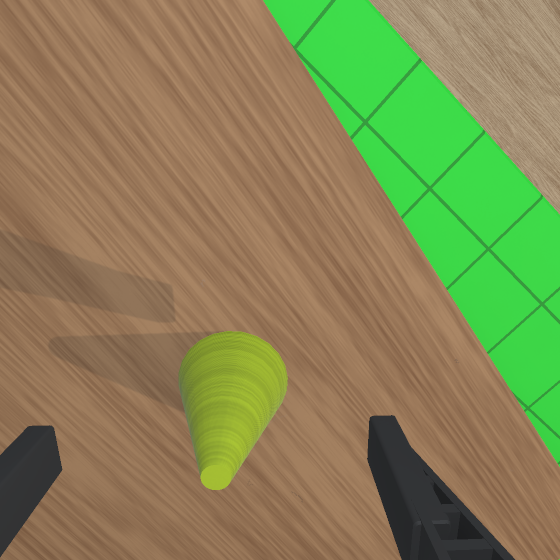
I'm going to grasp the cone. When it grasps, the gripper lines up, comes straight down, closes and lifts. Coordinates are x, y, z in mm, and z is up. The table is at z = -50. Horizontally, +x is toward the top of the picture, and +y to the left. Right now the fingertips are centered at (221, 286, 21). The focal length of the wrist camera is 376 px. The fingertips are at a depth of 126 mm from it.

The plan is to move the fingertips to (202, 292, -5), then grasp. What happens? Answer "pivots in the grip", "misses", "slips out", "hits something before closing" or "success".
success
